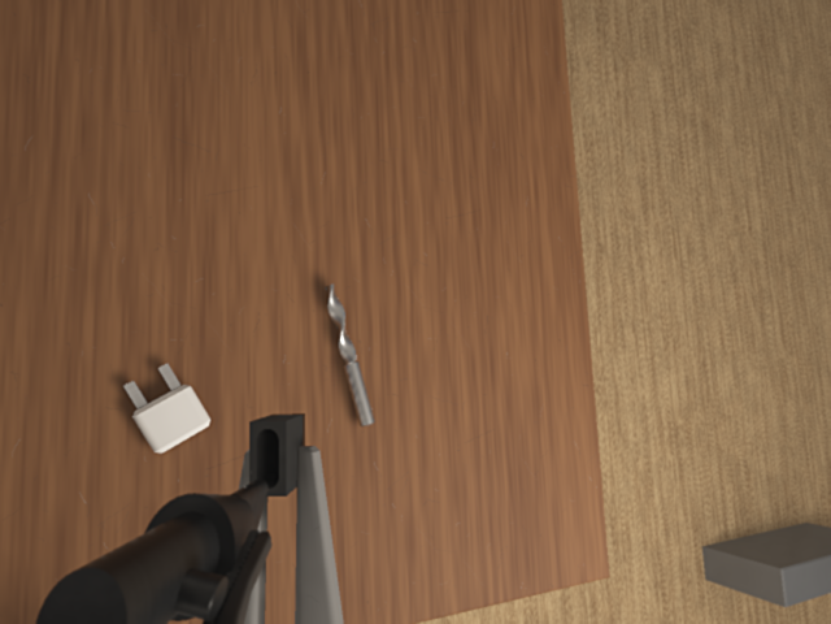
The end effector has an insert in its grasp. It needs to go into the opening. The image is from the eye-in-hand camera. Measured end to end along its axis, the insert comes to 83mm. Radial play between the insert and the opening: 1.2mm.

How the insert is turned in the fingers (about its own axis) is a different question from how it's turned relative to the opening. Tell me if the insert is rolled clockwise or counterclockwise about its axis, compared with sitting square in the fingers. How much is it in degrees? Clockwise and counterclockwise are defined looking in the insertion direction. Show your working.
Across its tip, its midline runs from (247, 505) to (263, 509)
Square in the fingers, that would run from (247, 507) to (263, 507)
So it's rolled about 14° clockwise
Answer: Clockwise, 14°
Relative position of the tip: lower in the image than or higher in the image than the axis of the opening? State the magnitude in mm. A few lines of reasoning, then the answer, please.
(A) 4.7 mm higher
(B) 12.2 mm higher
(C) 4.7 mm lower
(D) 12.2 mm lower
Tip at (255, 507), opening at (267, 458)
Gap along the axis ≈ 14.7 mm
Pushed straight in, it lands at (269, 495)
Its miss has a component of 36.6 px down in the image
Scale that way ≈ 2.99 px/mm
Offset = 36.6 / 2.99 = 12.2 mm
Answer: D
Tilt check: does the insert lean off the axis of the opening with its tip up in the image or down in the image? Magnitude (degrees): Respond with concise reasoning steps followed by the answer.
Tip at (255, 507)
50 mm back along its center line: (179, 561)
If it were straight, that would be at (179, 569)
The difference has a component of 8.0 px up in the image
At about 4.7 px/mm, that's 8.0 / 4.7 = 1.7 mm
Its back end leans asin(1.7 / 50) = 2° that way, so its tip points down in the image
Answer: Down, 2°
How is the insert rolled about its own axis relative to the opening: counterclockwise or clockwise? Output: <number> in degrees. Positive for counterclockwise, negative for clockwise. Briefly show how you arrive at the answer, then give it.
Across its tip, its midline runs from (247, 505) to (263, 509)
Matched to the opening, that would run from (247, 507) to (263, 507)
So it's rolled about 14° clockwise
Answer: -14
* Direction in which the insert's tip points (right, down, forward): [0.03, 0.10, 0.99]
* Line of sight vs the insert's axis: 22°
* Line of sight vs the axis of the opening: 20°
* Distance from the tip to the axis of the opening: 12.3 mm
